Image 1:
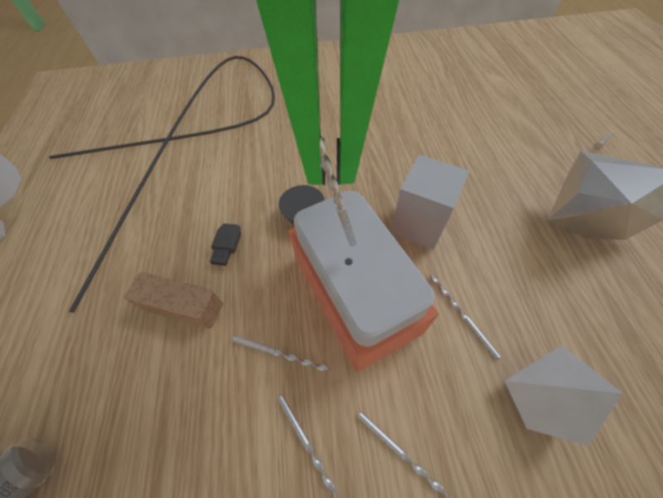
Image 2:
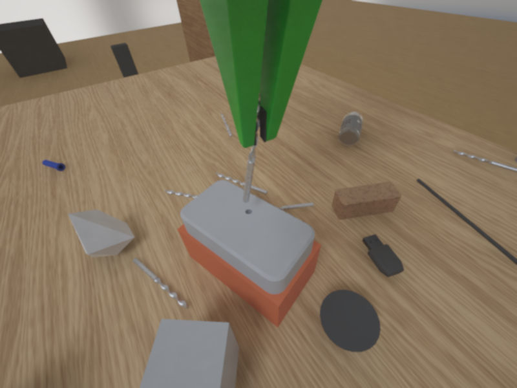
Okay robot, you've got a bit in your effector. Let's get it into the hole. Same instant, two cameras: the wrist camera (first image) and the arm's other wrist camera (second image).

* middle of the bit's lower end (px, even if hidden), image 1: (352, 243)
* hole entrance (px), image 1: (348, 261)
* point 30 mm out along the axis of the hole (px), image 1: (349, 229)
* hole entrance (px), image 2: (248, 211)
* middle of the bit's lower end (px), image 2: (245, 200)
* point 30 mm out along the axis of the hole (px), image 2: (245, 177)
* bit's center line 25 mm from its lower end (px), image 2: (250, 167)
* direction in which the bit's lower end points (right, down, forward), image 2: [-0.14, 0.75, 0.64]
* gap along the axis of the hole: 14 mm
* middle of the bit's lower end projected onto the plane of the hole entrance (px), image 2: (247, 215)
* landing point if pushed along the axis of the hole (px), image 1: (352, 257)
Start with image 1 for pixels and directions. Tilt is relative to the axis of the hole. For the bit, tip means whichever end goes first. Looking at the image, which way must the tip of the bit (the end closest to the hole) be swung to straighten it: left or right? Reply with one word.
left
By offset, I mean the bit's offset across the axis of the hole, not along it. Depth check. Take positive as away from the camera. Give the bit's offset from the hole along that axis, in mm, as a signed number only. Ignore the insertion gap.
+3
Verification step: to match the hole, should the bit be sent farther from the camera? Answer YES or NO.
NO
